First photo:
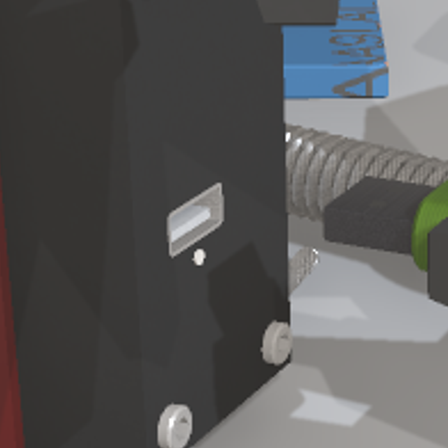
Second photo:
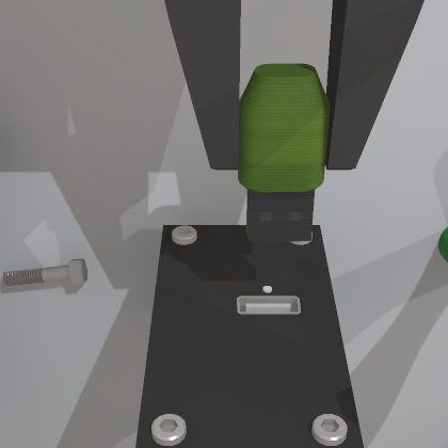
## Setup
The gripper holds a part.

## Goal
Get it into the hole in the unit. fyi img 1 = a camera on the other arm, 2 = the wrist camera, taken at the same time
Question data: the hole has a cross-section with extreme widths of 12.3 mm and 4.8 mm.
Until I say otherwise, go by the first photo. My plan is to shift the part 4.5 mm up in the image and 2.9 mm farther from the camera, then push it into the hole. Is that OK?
No. That move goes the wrong way. Shift the part 4.5 mm down in the image and 2.9 mm farther from the camera. Then guide it straight in.
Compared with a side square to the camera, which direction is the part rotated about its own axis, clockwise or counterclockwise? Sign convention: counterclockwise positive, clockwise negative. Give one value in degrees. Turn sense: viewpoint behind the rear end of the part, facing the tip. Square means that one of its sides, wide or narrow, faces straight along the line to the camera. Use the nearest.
23
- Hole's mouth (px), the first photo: [195, 219]
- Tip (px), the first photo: [344, 207]
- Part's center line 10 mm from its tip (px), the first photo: [420, 219]
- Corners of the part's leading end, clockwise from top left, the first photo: [322, 206], [365, 174], [365, 208], [323, 241]
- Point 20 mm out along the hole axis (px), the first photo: [337, 243]
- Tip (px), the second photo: [278, 235]
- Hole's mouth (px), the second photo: [268, 305]
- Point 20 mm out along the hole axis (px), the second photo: [272, 226]
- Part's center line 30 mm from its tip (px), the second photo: [284, 84]
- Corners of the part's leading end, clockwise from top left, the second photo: [246, 229], [309, 228], [311, 242], [247, 242]
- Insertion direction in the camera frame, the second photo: [0.00, 0.81, 0.58]
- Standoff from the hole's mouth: 21.4 mm
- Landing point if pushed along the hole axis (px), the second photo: [273, 321]
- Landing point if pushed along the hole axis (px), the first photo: [190, 182]
